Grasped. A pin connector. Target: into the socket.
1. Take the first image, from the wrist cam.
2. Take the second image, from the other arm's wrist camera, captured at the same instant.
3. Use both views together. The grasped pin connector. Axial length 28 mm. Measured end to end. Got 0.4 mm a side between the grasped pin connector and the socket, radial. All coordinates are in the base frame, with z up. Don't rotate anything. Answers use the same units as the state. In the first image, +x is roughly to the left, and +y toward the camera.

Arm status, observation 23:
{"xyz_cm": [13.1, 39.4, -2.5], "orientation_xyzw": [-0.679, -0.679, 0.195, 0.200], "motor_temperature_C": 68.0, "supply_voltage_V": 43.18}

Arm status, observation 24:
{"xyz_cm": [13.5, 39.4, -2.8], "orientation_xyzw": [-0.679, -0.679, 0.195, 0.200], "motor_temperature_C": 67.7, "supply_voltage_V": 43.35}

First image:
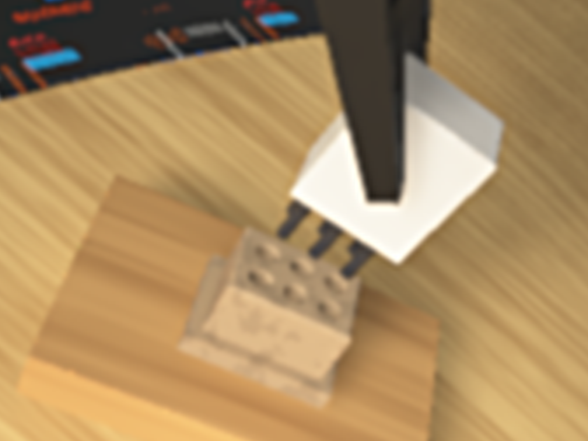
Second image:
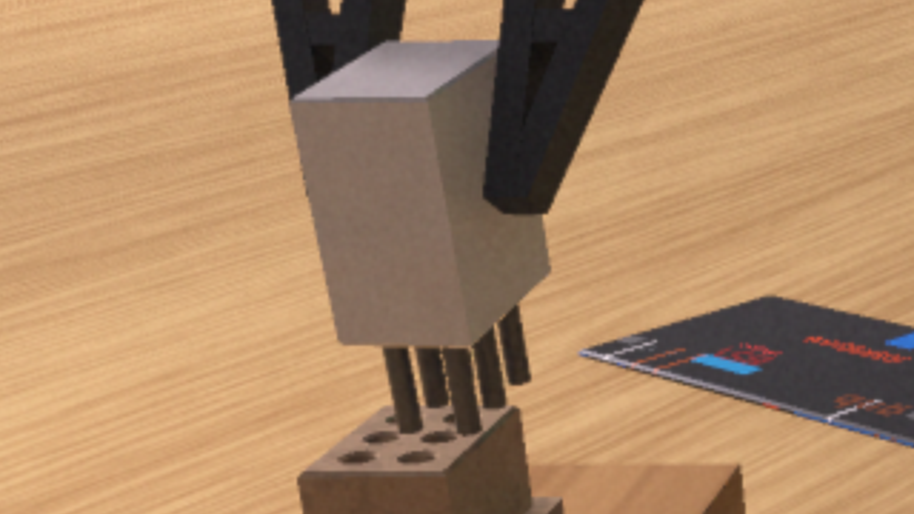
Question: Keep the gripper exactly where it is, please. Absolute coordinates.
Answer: [13.5, 39.4, -2.8]

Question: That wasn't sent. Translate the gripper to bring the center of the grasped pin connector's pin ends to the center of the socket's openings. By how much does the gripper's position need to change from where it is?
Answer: [0.0, 0.5, -0.3]
